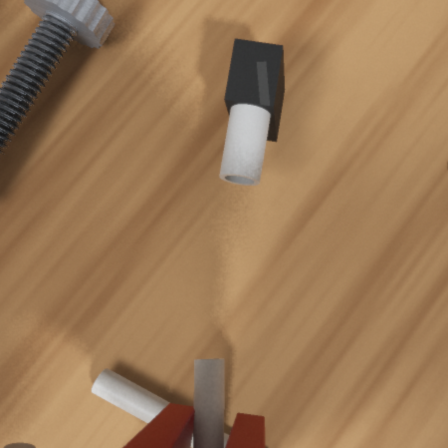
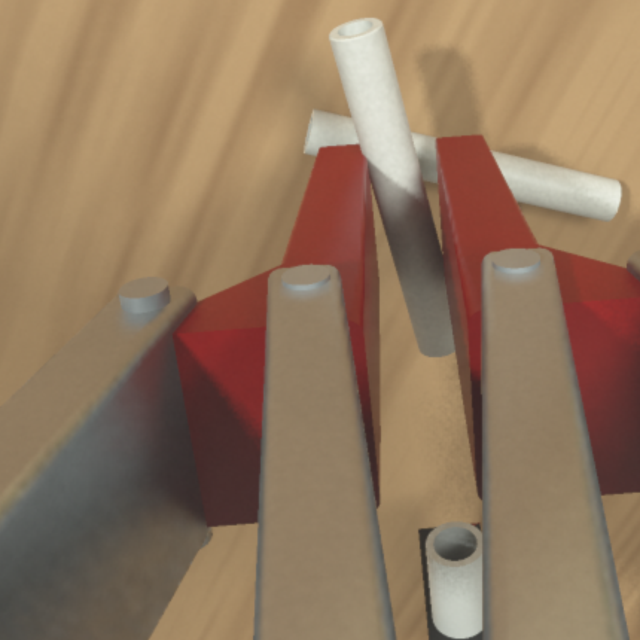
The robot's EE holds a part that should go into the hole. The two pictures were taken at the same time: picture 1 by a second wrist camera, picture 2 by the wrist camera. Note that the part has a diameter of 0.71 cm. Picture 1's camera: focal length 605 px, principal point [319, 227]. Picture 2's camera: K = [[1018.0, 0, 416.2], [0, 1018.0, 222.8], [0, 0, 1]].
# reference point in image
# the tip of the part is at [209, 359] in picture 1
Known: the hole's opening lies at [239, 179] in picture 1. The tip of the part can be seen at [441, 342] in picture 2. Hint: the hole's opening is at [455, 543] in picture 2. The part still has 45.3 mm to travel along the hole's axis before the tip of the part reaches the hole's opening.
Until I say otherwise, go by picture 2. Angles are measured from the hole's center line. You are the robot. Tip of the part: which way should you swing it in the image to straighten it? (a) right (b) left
b
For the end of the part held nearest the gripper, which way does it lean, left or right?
left
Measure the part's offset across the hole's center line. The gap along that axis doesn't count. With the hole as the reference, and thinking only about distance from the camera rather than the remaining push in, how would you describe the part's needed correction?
Further from the camera
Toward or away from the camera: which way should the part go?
Away from the camera
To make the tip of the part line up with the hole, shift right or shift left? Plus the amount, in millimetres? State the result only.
0.1 mm left
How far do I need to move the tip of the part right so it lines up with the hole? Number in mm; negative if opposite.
-0.1
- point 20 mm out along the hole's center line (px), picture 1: [227, 256]
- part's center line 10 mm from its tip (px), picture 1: [209, 402]
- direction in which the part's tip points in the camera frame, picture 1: [-0.02, -0.98, 0.18]
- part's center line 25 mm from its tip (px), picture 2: [403, 203]
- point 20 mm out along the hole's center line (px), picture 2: [449, 458]
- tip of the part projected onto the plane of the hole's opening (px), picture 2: [456, 552]
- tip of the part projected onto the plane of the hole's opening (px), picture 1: [239, 178]
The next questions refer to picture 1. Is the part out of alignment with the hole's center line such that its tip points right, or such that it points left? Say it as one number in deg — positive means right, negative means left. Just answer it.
-8.9
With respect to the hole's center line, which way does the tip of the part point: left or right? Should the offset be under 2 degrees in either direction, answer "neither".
left
